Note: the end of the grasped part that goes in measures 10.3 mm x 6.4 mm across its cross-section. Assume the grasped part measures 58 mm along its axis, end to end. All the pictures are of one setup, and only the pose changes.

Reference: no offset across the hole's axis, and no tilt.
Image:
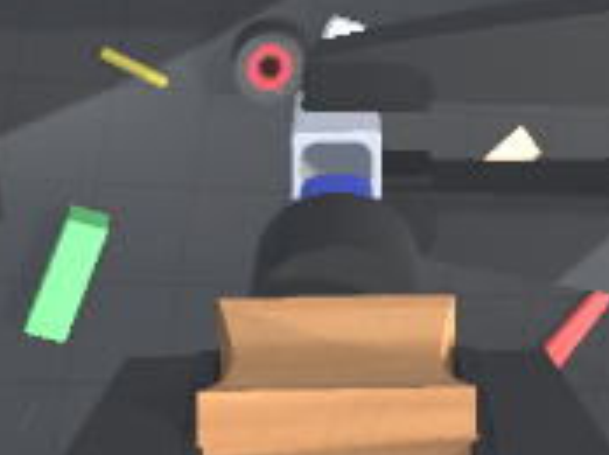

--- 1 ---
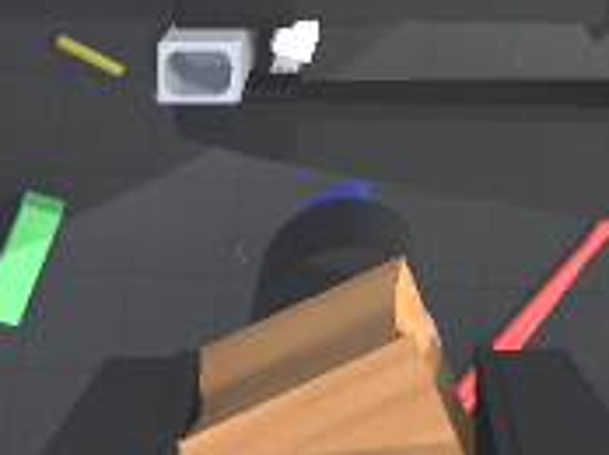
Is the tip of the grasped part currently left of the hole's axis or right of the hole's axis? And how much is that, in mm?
right, 25 mm
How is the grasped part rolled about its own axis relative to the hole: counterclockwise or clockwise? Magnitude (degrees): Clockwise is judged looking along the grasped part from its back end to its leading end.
counterclockwise, 23°

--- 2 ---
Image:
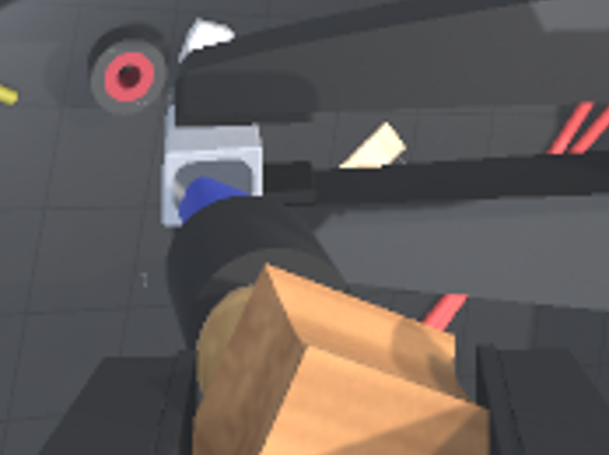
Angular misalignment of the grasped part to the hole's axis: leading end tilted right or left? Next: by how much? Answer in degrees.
left, 11°
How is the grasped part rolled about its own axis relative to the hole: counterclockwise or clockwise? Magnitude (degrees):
clockwise, 28°

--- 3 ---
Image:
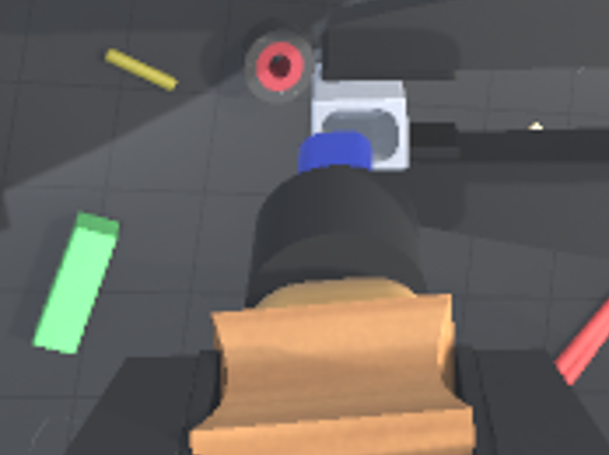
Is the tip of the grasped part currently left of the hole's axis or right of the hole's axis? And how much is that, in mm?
left, 4 mm
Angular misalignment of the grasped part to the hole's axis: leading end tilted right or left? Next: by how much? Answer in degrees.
0°
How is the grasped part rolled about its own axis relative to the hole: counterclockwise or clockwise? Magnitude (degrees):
counterclockwise, 2°
